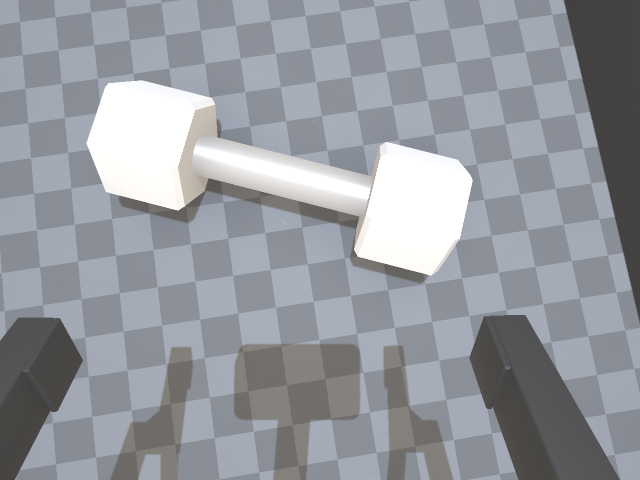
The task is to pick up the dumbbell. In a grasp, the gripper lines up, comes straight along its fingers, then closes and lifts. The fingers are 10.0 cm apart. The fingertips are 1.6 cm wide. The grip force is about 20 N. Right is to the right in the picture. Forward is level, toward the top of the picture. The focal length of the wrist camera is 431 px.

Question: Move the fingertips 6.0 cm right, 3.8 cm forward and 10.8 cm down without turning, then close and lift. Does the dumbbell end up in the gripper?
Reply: No.
